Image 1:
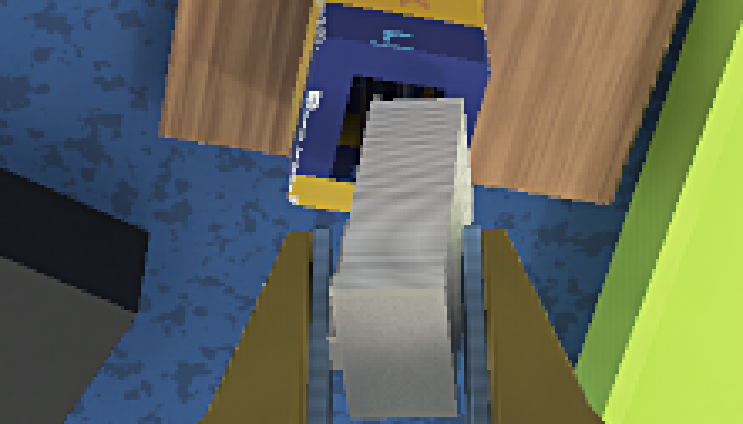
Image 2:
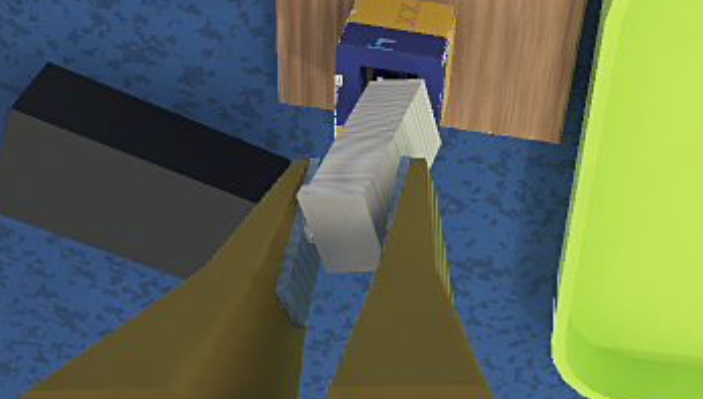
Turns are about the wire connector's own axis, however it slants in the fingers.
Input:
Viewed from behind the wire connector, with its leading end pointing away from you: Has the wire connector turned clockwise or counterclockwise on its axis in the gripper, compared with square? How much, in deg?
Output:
5° counterclockwise
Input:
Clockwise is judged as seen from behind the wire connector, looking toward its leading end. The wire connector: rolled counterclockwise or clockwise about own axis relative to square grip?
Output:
Counterclockwise
